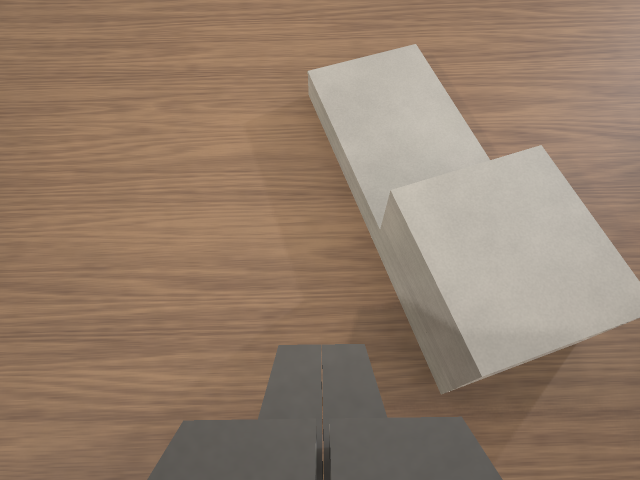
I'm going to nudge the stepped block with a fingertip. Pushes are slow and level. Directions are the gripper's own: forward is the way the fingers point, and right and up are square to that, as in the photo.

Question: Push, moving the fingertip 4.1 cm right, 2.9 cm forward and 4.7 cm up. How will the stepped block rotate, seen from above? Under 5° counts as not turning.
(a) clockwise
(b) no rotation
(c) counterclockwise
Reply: b

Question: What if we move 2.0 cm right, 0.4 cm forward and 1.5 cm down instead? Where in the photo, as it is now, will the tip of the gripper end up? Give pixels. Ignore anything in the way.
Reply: (386, 418)

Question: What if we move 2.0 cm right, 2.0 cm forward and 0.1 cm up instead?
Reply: (378, 351)

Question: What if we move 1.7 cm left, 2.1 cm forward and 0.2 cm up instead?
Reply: (272, 347)

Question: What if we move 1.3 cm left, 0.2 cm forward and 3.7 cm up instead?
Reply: (277, 258)

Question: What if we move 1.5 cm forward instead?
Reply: (321, 359)
